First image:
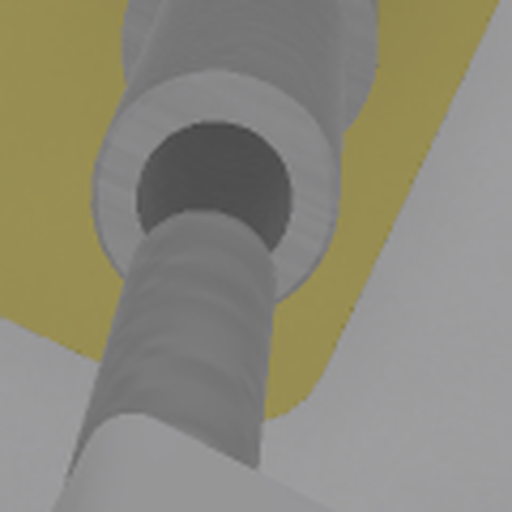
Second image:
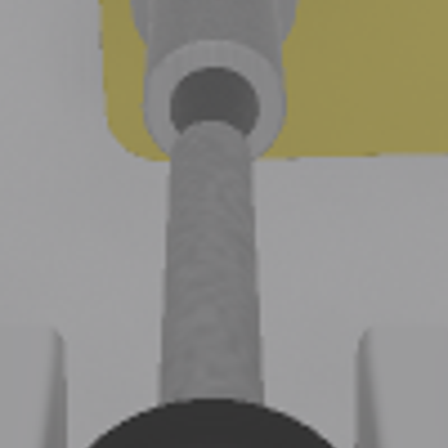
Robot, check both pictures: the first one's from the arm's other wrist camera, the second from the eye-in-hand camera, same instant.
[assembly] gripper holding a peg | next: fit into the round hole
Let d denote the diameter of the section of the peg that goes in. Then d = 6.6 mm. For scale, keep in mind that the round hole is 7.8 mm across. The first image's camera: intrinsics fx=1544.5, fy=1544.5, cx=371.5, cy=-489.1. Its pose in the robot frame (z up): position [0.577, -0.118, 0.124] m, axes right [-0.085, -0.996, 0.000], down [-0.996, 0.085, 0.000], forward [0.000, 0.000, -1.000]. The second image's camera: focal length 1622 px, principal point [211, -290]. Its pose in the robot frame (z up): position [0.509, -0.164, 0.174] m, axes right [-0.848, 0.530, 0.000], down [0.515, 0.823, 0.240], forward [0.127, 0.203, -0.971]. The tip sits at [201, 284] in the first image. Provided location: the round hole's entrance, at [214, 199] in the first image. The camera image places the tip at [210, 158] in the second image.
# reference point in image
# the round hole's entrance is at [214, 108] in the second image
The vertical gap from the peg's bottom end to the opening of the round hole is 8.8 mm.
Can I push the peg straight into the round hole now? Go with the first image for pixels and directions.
Yes. It's lined up and straight, so guide it straight in.
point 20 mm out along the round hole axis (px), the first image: [158, 443]
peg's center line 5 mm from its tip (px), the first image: [189, 347]
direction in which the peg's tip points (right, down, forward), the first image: [-0.01, -0.01, 1.00]
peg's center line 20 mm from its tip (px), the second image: [211, 303]
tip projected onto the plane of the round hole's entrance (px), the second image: [210, 106]
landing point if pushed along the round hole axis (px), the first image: [221, 195]
